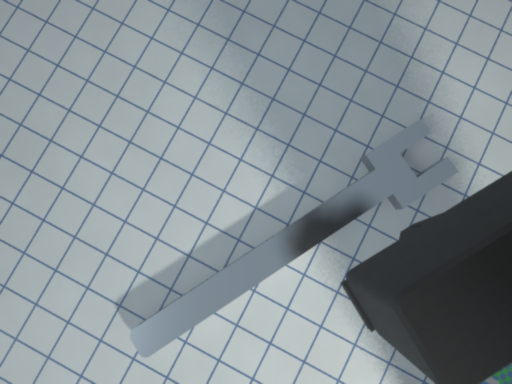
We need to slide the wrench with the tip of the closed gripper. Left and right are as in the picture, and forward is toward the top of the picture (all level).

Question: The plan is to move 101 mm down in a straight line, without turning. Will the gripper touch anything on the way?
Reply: Yes.
